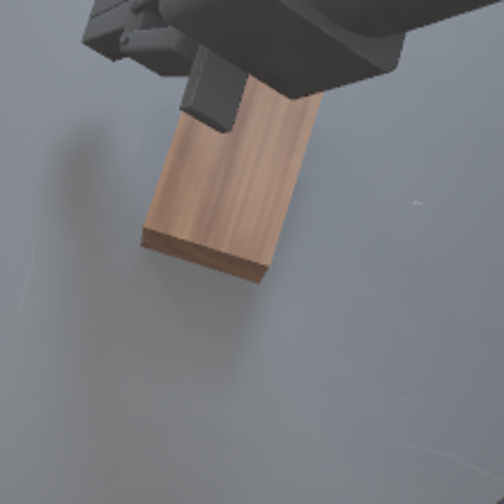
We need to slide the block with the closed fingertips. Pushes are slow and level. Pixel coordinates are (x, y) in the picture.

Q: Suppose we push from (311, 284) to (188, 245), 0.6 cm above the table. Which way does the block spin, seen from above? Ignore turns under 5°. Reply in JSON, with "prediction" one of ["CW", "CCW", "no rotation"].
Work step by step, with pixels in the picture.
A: In the picture, it goes mostly left.
The center of mass is at (231, 168). Projected to the push's height, it's at (228, 174).
The push's line passes below the center of mass.
Pushing left, below the center of mass, turns it clockwise.
Answer: {"prediction": "CW"}
